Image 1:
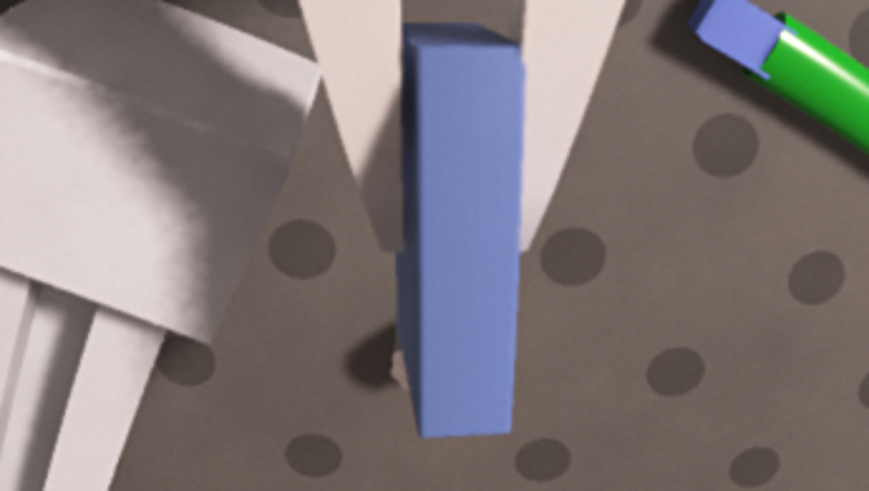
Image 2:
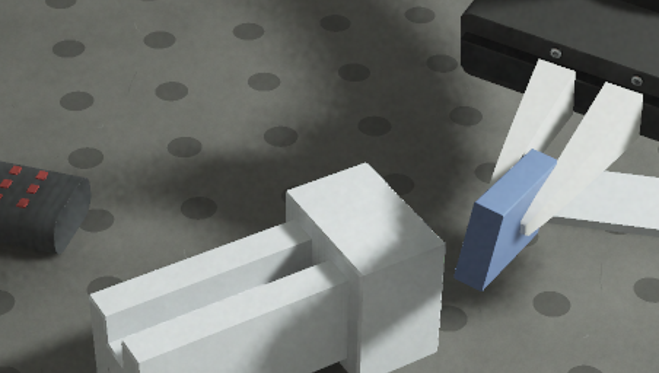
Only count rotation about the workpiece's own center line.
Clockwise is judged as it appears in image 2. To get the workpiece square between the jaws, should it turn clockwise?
no
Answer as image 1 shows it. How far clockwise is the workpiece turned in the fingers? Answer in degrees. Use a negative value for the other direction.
-5
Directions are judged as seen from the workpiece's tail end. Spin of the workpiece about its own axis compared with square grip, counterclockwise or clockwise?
counterclockwise
